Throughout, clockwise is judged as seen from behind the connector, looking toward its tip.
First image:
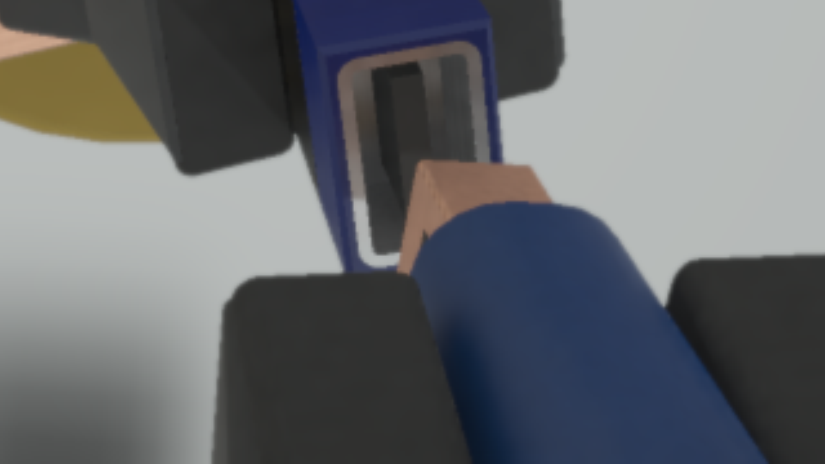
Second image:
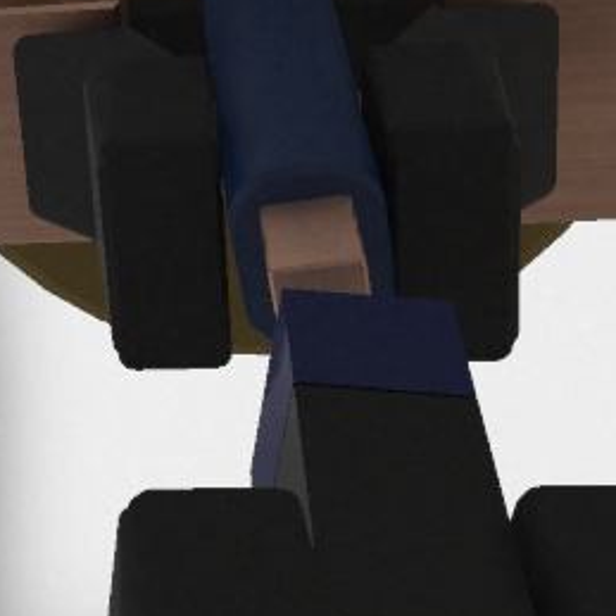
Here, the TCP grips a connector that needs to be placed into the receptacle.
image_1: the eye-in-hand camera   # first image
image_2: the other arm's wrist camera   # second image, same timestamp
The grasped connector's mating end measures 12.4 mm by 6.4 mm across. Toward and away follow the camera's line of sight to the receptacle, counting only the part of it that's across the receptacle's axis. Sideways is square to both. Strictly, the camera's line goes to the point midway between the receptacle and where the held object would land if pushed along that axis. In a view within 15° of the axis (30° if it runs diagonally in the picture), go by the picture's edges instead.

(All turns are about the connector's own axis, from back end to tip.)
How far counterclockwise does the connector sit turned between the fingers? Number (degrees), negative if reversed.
-6
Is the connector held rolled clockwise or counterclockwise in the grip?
clockwise
